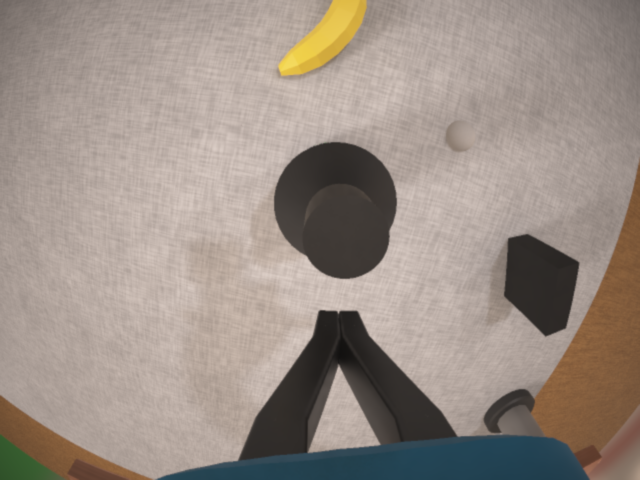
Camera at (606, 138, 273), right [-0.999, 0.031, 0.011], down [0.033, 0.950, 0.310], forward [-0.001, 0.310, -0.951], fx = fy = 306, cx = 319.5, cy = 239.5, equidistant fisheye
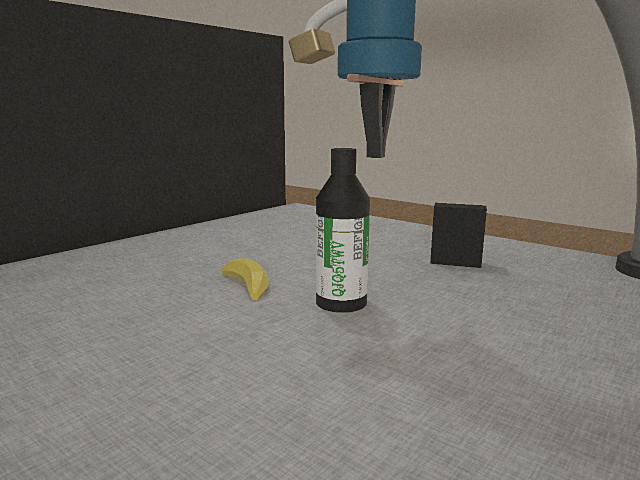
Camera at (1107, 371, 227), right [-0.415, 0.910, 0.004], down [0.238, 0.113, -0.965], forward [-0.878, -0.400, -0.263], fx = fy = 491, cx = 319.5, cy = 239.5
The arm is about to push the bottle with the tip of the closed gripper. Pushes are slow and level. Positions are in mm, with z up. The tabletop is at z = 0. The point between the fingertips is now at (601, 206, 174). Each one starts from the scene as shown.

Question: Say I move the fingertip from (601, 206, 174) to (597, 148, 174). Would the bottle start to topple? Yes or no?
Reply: Yes

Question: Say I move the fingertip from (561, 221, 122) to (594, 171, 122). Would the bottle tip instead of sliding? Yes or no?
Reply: Yes

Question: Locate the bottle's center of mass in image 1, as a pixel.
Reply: (331, 189)
